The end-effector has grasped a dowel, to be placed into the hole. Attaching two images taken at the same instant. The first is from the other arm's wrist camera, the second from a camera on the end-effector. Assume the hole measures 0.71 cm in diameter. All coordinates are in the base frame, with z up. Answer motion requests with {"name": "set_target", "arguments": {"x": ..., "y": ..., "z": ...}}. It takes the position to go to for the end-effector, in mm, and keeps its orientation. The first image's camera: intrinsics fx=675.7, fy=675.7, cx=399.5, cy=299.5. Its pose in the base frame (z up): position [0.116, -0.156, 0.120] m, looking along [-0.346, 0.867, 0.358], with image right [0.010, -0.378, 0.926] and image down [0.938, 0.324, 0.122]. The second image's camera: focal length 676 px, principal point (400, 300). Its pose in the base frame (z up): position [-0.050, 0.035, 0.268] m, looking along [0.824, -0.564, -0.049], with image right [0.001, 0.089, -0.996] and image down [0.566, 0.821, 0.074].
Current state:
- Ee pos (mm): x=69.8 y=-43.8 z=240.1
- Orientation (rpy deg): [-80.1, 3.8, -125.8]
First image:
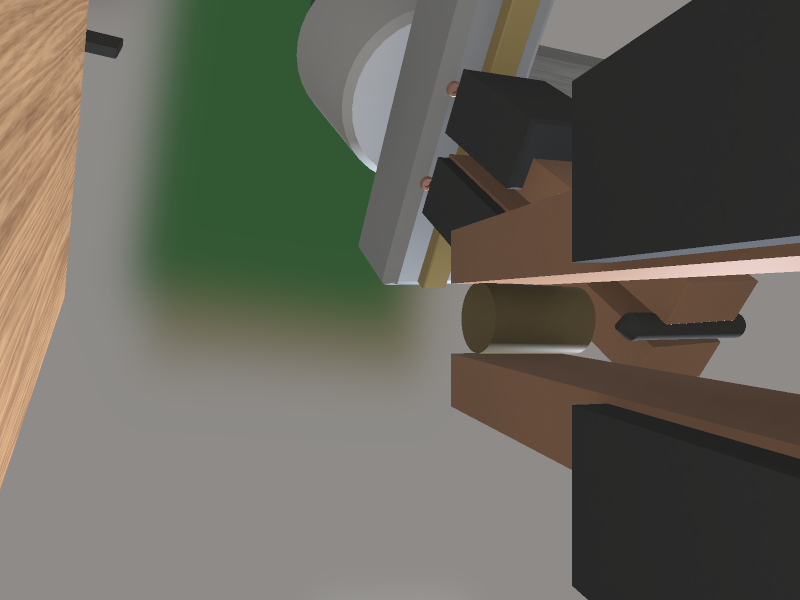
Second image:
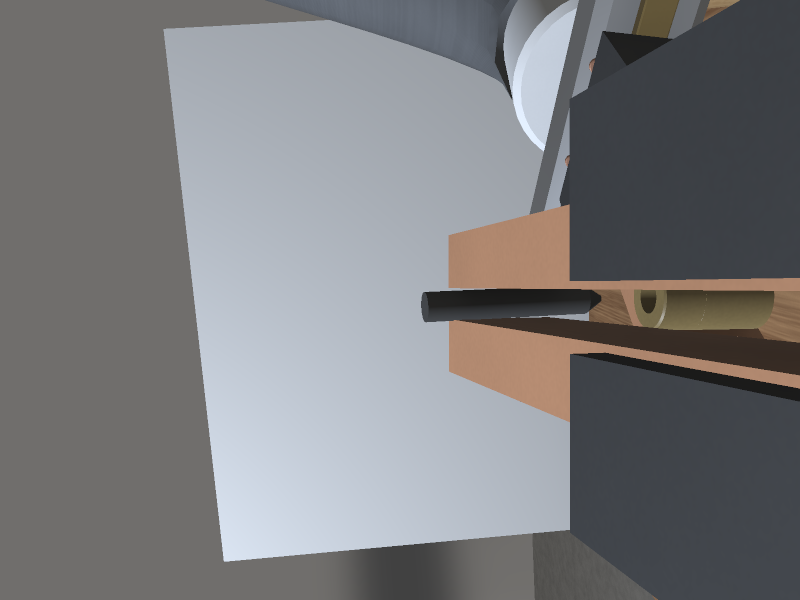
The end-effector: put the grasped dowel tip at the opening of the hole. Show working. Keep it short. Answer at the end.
Now at x=69.8 y=-43.8 z=240.1
Move by x=-0.5 y=0.9 z=-10.2
x: 69.8 - 0.5 = 69.3
y: -43.8 + 0.9 = -42.9
z: 240.1 - 10.2 = 229.9
=> {"name": "set_target", "arguments": {"x": 69.3, "y": -42.9, "z": 229.9}}
